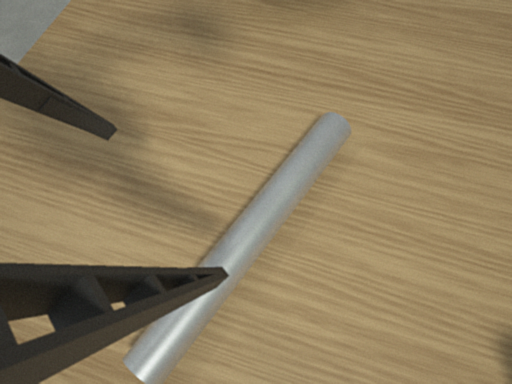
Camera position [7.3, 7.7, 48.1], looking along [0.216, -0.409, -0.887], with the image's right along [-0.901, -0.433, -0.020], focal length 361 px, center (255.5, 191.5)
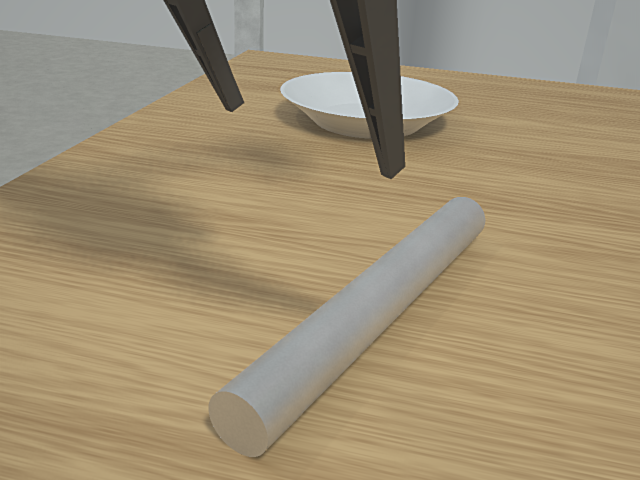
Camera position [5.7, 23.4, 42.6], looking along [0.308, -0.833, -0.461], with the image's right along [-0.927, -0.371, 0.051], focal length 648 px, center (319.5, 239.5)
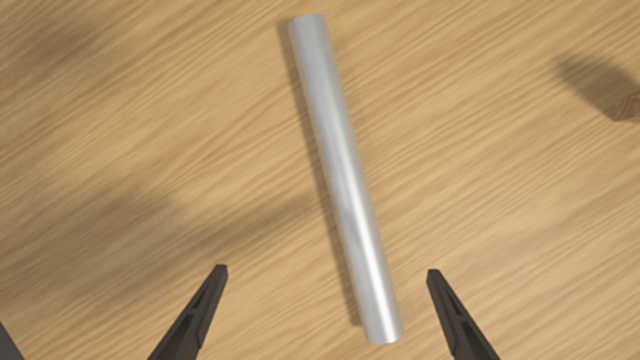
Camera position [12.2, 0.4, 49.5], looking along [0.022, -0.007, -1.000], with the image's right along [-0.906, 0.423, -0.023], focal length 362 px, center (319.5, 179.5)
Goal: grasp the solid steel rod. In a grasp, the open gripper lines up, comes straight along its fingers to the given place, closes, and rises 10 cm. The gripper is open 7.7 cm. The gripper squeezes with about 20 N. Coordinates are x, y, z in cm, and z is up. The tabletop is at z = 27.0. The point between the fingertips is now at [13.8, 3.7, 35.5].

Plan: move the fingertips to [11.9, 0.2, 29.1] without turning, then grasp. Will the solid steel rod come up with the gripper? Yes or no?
No

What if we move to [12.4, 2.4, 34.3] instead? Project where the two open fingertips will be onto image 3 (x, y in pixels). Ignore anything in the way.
[253, 223] and [436, 227]

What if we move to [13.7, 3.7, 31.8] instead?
[249, 251] and [406, 254]

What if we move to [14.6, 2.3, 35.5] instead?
[193, 249] and [391, 253]

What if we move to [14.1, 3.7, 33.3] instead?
[233, 262] and [405, 265]
